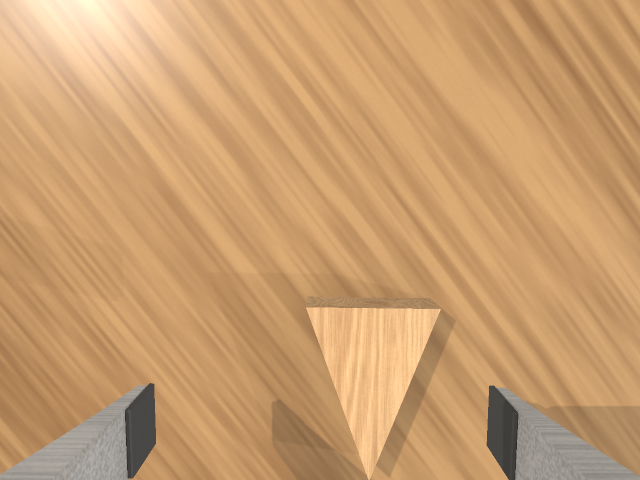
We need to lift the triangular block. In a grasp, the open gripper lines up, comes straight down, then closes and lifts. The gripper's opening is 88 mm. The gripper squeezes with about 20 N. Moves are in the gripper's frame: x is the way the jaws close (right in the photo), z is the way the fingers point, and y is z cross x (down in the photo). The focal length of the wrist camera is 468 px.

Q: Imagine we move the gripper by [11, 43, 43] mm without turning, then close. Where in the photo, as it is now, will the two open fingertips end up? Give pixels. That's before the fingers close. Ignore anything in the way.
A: [231, 471] and [472, 472]

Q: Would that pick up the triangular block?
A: Yes

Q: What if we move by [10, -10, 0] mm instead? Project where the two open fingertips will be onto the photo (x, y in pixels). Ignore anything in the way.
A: [193, 377] and [528, 379]

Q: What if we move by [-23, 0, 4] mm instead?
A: [75, 406] and [398, 408]

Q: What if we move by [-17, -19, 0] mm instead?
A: [89, 345] and [426, 347]

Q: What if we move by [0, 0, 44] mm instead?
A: [198, 355] and [444, 357]
